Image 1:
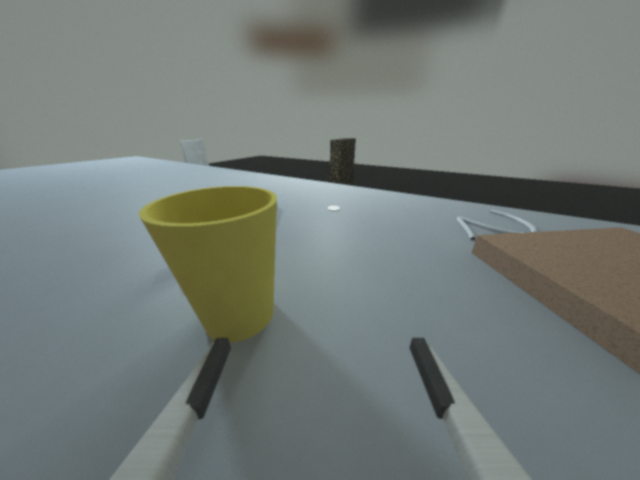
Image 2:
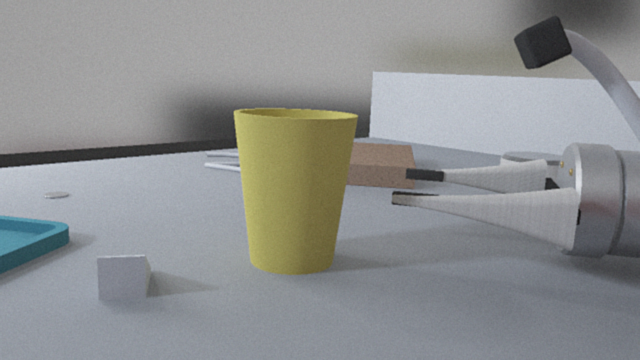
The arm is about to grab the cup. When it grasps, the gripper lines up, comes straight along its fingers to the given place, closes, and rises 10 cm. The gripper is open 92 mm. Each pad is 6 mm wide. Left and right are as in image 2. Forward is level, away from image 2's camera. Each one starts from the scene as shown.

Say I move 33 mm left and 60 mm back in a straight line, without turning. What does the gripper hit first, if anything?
Nothing

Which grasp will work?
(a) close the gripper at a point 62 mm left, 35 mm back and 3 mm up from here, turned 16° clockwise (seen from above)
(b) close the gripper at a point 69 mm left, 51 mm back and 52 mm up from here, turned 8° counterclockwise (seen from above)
(b)

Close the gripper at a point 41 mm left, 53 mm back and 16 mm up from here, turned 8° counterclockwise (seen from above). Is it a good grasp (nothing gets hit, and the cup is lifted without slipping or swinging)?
No.
